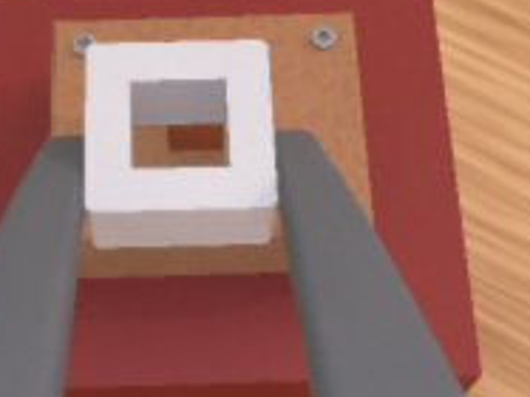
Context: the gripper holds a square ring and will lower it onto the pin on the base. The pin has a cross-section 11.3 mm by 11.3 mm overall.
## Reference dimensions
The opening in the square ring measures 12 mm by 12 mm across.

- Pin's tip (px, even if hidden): (203, 64)
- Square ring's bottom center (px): (179, 165)
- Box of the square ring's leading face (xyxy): [92, 86, 270, 248]
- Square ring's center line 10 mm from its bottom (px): (179, 131)
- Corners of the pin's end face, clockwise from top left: (177, 43), (227, 42), (230, 86), (179, 87)
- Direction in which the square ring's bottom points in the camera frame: [0.00, 0.40, 0.92]
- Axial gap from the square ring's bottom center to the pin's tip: 0.84 cm
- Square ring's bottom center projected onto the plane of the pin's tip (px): (180, 190)
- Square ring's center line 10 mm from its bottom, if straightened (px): (178, 131)

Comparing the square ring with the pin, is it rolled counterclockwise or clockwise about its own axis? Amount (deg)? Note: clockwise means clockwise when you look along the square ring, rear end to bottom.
0°

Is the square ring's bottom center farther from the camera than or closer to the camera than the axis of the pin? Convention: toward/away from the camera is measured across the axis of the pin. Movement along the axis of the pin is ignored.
Closer

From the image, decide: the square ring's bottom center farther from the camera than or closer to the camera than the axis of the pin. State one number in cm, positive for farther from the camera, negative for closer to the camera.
-1.97
